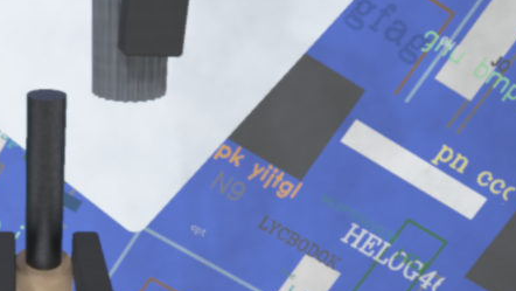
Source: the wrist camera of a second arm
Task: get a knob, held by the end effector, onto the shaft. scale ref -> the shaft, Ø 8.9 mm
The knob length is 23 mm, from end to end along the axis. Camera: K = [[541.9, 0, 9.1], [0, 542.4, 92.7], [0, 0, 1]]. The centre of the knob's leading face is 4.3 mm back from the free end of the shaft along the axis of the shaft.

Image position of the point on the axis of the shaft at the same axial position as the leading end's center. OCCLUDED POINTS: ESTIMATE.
(47, 75)
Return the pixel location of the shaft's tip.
(46, 94)
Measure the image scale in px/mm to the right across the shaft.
4.6
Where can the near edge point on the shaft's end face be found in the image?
(45, 100)
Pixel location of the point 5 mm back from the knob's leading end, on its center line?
(129, 66)
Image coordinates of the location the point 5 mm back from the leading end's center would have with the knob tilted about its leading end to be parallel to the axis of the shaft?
(130, 66)
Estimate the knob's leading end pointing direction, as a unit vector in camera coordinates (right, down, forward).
[0.04, 0.96, 0.28]
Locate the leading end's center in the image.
(128, 91)
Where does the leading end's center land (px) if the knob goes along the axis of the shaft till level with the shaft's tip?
(127, 112)
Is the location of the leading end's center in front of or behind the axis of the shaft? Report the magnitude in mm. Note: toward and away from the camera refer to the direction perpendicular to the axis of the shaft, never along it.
10.4 mm in front
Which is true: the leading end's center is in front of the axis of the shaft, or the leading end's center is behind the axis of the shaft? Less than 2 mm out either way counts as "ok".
in front
